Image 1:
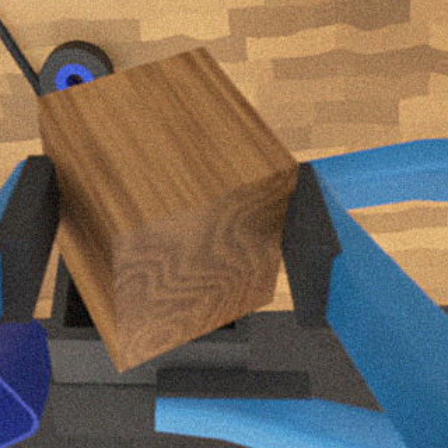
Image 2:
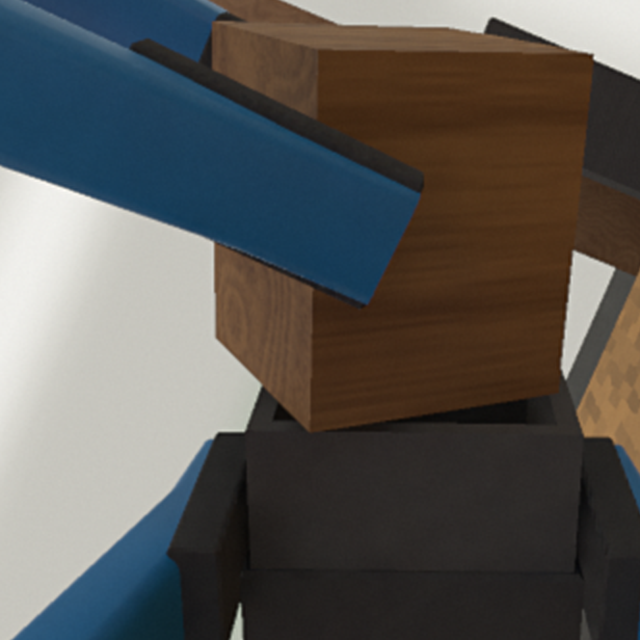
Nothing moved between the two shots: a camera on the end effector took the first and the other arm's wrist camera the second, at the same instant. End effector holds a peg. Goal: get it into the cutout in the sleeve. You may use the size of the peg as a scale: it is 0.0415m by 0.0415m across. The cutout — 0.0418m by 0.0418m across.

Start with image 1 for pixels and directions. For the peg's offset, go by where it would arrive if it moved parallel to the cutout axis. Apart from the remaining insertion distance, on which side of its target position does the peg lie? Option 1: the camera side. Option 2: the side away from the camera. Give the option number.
1
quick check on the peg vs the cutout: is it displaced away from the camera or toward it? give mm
toward the camera, 5.9 mm
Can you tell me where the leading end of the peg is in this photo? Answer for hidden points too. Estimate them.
[161, 270]
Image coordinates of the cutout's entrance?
[153, 255]
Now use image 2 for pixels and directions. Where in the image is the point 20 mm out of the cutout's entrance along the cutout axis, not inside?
[417, 253]
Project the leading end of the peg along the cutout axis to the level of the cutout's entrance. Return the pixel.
[379, 376]
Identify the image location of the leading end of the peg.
[379, 364]
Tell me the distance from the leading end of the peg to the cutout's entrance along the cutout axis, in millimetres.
2.1 mm
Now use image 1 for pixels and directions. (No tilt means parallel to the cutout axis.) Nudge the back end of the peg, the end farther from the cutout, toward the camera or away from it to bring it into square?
Toward the camera
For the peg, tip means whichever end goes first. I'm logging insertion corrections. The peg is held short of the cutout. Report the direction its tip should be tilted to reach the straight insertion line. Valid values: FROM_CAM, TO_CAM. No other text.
FROM_CAM
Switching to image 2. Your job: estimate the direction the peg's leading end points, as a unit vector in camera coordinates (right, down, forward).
[-0.06, 0.94, 0.34]
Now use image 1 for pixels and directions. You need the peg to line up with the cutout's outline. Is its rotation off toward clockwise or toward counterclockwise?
It's off toward counterclockwise.
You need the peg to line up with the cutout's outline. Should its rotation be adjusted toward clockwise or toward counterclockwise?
It should be adjusted toward clockwise.
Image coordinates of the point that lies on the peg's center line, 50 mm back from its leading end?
[163, 133]
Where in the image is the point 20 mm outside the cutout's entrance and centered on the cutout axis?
[153, 209]
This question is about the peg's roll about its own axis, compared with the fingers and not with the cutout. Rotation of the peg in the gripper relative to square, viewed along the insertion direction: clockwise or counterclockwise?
Counterclockwise
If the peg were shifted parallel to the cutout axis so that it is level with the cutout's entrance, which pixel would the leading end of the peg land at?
[161, 274]
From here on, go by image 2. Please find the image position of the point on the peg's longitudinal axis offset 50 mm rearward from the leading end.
[394, 44]
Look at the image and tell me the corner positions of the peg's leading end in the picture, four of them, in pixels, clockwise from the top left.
[214, 337], [431, 313], [558, 393], [309, 432]
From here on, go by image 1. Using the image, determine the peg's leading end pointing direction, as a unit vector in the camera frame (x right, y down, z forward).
[-0.05, 0.73, 0.68]
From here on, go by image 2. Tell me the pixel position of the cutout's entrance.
[415, 371]
